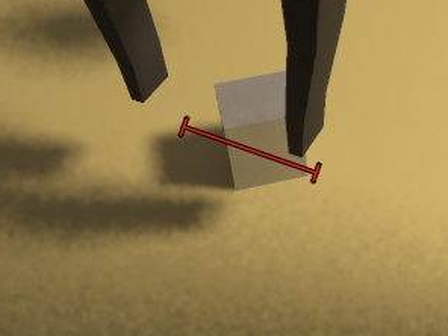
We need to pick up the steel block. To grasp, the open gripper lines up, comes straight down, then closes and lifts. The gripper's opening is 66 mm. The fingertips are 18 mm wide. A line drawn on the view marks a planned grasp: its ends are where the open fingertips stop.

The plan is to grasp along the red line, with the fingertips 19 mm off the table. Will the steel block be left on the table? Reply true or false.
true
